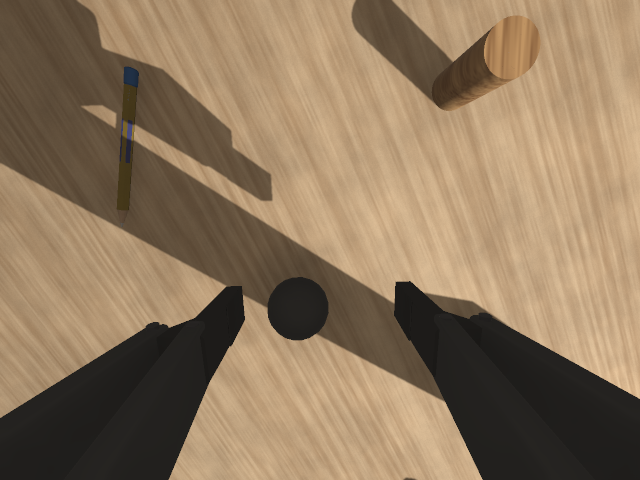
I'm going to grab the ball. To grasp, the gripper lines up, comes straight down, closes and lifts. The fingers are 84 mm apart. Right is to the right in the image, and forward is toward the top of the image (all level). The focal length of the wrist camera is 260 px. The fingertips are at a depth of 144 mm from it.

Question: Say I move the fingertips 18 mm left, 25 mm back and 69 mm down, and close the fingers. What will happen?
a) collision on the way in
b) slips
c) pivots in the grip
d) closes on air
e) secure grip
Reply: e

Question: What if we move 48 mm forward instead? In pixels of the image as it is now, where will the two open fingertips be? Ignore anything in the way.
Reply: [237, 217] and [400, 213]

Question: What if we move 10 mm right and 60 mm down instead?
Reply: [276, 268] and [384, 265]
